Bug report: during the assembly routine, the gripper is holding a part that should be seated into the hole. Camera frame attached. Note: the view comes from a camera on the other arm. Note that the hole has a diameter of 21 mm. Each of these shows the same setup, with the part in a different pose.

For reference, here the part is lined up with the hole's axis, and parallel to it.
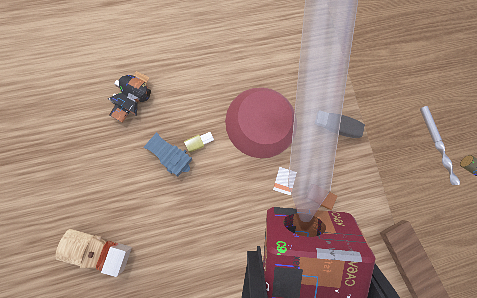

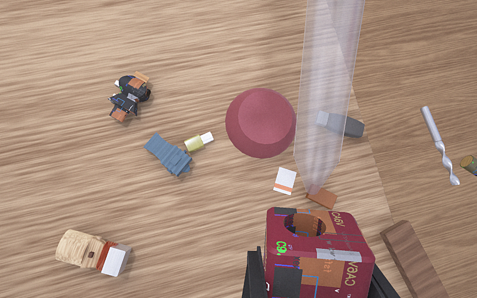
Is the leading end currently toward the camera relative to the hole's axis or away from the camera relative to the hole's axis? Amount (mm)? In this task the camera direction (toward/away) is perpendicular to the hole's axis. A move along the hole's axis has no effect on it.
2.8 mm toward
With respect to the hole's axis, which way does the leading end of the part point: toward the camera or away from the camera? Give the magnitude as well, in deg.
5 deg away
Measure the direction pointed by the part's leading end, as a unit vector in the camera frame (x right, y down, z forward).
[-0.01, 0.92, 0.39]

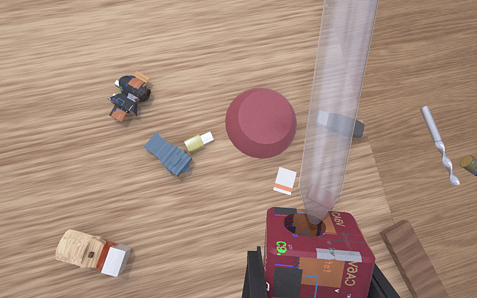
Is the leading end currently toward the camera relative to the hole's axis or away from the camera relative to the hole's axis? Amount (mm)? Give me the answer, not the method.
2.9 mm away
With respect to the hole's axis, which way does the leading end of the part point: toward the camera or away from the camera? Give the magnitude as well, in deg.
1 deg away
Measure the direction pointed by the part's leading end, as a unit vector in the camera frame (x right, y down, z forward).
[-0.06, 0.94, 0.33]

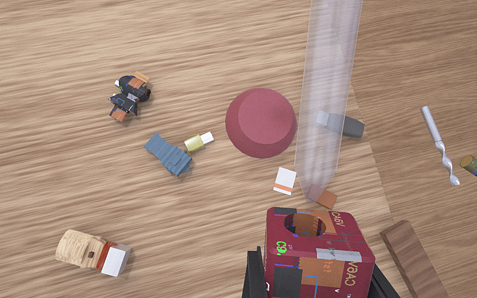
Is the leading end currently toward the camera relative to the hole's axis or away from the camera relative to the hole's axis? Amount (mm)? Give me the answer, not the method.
5.9 mm away
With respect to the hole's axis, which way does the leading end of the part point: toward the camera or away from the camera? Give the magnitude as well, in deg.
0 deg
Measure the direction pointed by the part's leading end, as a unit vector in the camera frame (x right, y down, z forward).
[-0.04, 0.95, 0.32]

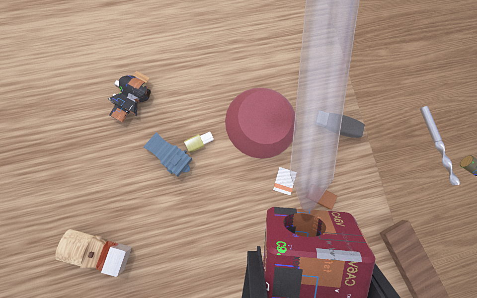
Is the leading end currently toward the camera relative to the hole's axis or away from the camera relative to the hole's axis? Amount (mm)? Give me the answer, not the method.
0.2 mm away
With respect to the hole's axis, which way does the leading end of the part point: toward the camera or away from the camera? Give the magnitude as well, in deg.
0 deg
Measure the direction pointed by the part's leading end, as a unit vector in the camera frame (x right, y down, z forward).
[-0.03, 0.95, 0.32]

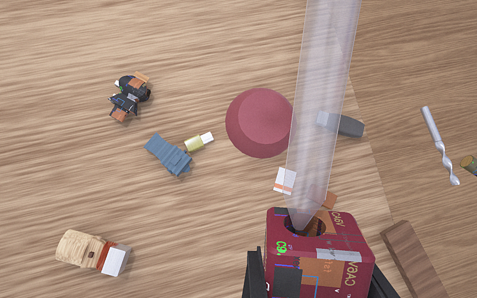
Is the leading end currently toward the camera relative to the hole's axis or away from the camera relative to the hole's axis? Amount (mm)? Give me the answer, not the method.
4.2 mm toward
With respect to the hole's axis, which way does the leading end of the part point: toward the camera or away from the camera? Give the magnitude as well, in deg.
1 deg toward
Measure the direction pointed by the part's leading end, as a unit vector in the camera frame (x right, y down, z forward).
[-0.07, 0.95, 0.31]

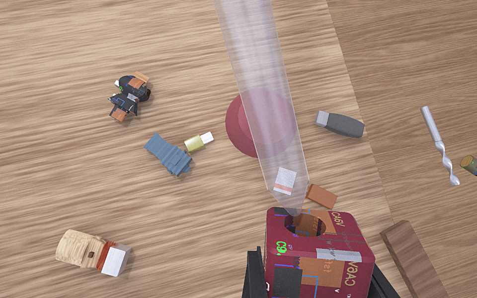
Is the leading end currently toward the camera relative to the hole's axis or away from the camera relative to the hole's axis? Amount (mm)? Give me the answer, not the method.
1.6 mm toward
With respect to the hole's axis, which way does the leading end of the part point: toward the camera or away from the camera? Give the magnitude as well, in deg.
10 deg away
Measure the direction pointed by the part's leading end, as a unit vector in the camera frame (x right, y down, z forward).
[0.28, 0.88, 0.39]

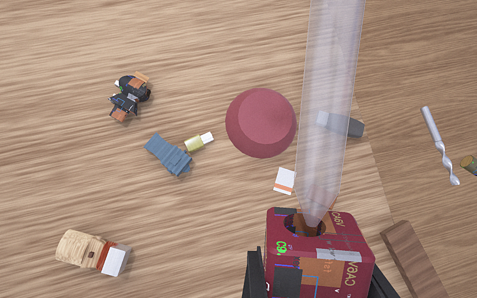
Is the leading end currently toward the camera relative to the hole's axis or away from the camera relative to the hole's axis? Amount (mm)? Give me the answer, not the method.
8.6 mm toward
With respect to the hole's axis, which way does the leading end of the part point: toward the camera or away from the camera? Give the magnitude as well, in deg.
4 deg toward
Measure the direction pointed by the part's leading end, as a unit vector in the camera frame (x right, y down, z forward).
[-0.04, 0.97, 0.25]
